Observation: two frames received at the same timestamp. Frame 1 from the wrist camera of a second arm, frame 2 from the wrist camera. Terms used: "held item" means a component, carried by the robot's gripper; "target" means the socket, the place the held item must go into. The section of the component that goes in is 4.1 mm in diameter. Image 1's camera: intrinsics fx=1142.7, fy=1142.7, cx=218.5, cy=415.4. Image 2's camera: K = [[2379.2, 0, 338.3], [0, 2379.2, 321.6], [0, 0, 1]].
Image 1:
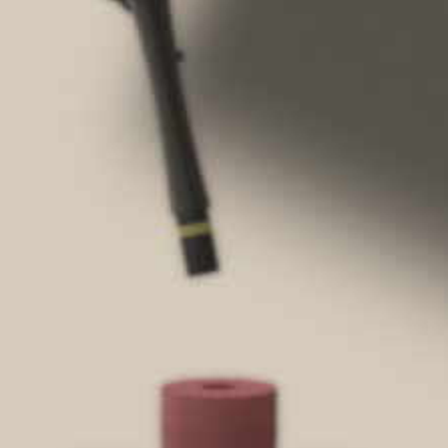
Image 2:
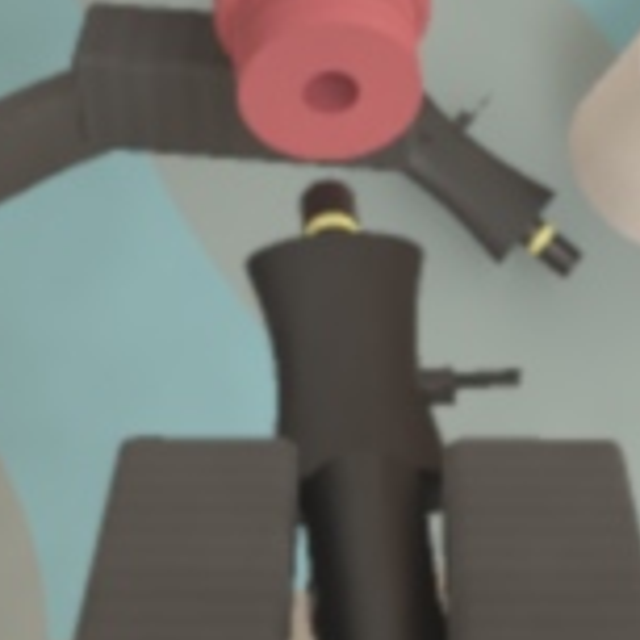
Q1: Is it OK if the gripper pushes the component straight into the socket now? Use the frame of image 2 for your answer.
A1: Not yet. Tilt the component's back end 11° away from the camera, pivoting on its tip. Shift the component 0.001 m right and 0.002 m away from the camera. Then guide it straight in.
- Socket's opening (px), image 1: (218, 386)
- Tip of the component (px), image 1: (203, 274)
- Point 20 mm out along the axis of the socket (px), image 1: (218, 216)
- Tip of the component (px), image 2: (327, 201)
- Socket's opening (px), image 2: (330, 92)
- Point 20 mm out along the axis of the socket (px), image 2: (348, 284)
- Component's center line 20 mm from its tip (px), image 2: (348, 371)
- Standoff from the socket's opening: 0.013 m
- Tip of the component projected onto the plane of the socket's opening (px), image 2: (316, 76)
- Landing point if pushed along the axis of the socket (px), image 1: (204, 388)
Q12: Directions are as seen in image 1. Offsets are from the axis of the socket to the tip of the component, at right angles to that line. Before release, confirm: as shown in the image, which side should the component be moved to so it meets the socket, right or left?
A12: Right
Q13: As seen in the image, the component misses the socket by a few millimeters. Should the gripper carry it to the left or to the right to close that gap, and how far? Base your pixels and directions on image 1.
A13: To the right, 2 mm
